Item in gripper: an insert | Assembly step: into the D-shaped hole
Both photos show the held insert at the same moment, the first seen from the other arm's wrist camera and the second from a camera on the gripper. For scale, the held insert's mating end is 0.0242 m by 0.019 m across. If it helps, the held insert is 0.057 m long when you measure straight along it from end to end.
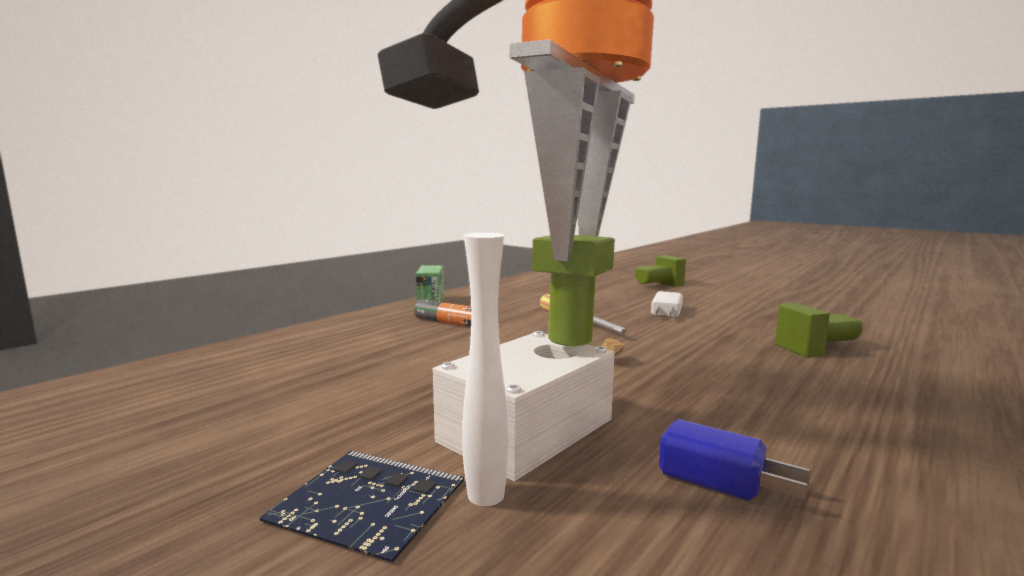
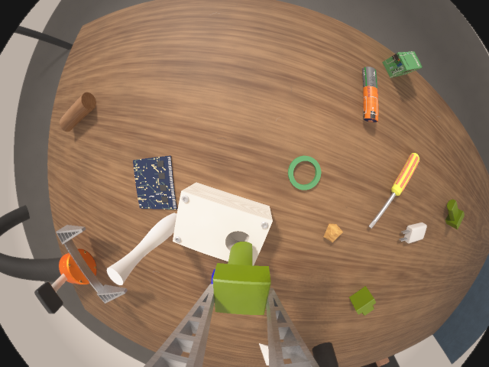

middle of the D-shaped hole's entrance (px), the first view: (556, 351)
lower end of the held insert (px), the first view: (569, 340)
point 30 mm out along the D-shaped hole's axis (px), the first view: (557, 298)
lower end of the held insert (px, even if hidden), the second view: (243, 252)
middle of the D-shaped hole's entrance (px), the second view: (238, 243)
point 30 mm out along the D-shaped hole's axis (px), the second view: (234, 262)
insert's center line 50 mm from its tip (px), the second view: (241, 292)
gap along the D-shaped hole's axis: 6 mm
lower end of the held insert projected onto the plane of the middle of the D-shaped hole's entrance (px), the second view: (244, 248)
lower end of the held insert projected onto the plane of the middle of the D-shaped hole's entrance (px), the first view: (569, 350)

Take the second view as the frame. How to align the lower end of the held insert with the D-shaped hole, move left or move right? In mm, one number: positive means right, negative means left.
-6

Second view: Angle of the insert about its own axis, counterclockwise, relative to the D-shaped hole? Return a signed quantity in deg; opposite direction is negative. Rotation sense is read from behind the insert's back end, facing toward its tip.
+14.3

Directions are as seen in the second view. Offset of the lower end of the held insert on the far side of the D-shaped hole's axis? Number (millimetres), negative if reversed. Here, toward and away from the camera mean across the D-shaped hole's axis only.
+5
